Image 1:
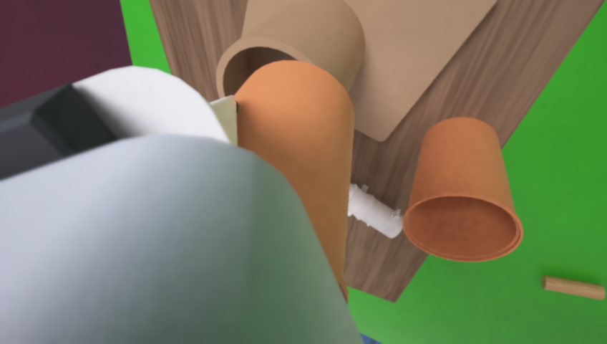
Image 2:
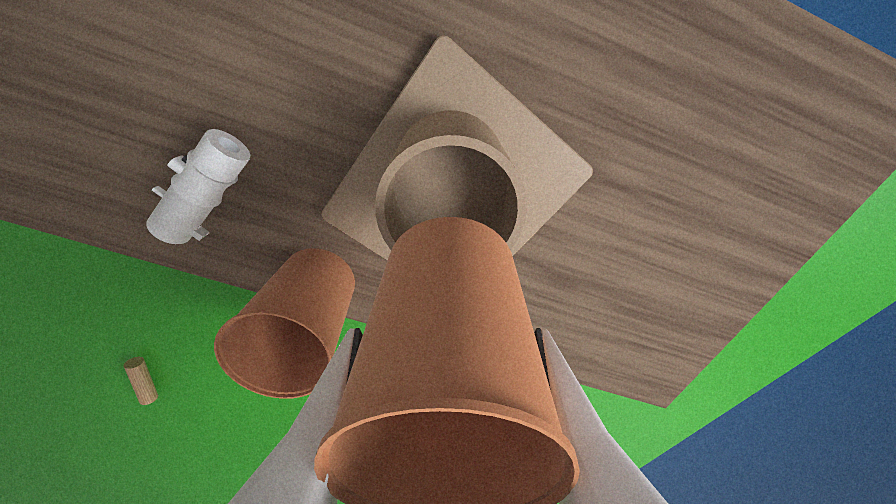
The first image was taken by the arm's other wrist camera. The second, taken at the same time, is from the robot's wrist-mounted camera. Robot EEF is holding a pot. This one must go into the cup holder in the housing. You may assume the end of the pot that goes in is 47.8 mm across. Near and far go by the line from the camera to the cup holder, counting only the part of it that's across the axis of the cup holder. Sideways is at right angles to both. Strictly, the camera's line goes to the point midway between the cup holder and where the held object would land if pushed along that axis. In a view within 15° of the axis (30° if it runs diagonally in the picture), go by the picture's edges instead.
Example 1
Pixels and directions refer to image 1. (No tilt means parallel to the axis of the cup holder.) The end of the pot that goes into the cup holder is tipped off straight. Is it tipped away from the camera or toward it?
away
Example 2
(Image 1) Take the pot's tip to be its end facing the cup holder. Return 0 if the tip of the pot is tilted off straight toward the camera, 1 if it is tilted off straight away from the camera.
1
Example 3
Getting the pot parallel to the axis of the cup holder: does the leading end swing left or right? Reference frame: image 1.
right
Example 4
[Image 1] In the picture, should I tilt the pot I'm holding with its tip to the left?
No
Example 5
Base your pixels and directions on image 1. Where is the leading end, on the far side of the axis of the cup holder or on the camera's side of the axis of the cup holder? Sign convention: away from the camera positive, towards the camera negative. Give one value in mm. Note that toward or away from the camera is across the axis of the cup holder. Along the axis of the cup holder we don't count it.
-13.5
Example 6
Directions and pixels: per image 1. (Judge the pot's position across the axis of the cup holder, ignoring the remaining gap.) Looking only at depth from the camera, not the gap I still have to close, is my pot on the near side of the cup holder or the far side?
It's on the near side.
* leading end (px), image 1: (296, 116)
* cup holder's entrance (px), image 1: (272, 102)
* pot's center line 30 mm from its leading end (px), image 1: (276, 165)
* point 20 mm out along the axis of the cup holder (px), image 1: (253, 127)
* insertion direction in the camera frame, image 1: [0.33, -0.68, 0.66]
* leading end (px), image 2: (450, 270)
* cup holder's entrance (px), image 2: (451, 213)
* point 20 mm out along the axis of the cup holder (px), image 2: (451, 235)
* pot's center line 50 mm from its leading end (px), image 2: (448, 387)
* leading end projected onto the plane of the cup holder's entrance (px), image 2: (450, 253)
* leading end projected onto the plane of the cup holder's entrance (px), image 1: (307, 99)
